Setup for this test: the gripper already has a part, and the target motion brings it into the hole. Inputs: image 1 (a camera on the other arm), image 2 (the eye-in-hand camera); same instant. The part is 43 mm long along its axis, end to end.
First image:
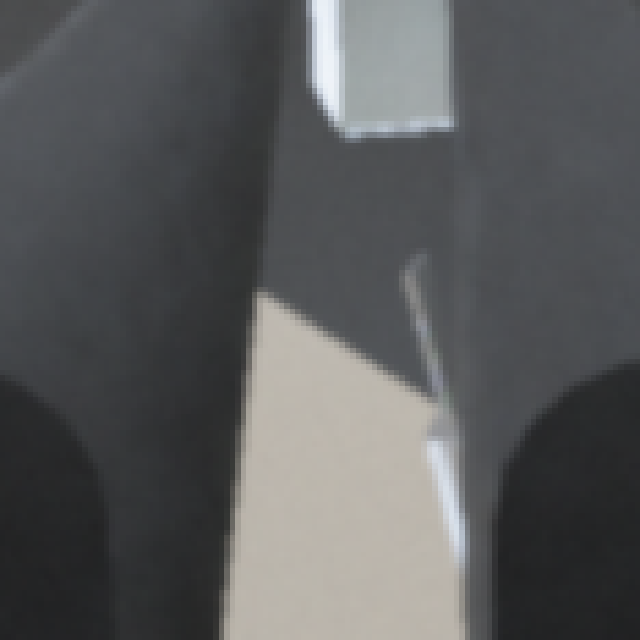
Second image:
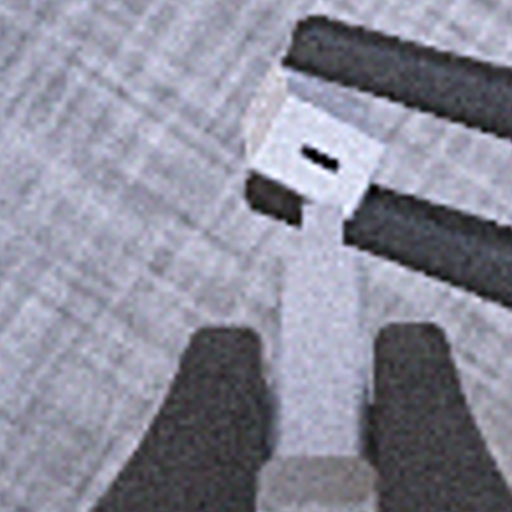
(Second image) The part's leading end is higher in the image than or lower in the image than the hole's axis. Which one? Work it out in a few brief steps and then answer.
Tip at (323, 205), hole at (319, 158)
Gap along the axis ≈ 11.0 mm
Pushed straight in, it lands at (314, 177)
Its miss has a component of 18.9 px toward the bottom of the picture
Scale that way ≈ 10.55 px/mm
Offset = 18.9 / 10.55 = 1.8 mm
Final answer: lower

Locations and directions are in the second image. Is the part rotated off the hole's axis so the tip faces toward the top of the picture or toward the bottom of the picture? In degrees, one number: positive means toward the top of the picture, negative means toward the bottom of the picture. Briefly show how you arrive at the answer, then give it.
Tip at (323, 205)
30 mm back along its center line: (319, 380)
If it were straight, that would be at (351, 300)
The difference has a component of 81.9 px toward the bottom of the picture
At about 12.89 px/mm, that's 81.9 / 12.89 = 6.4 mm
Its rear end leans asin(6.4 / 30) = 12° that way, so its tip points toward the top of the picture
Final answer: +12

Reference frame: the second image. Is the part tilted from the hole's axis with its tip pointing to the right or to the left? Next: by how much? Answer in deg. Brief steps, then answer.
Tip at (323, 205)
30 mm back along its center line: (319, 380)
If it were straight, that would be at (351, 300)
The difference has a component of 31.4 px to the left
At about 13.46 px/mm, that's 31.4 / 13.46 = 2.3 mm
Its rear end leans asin(2.3 / 30) = 4° that way, so its tip points to the right
Final answer: right, 4°
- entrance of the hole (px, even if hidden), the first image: (384, 108)
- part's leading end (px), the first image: (415, 263)
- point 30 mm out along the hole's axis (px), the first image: (396, 525)
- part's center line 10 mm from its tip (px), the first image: (452, 397)
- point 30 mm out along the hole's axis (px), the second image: (346, 239)
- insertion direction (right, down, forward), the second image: [-0.09, -0.26, 0.96]
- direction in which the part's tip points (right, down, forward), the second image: [-0.01, -0.46, 0.89]
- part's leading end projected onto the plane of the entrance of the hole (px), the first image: (411, 108)
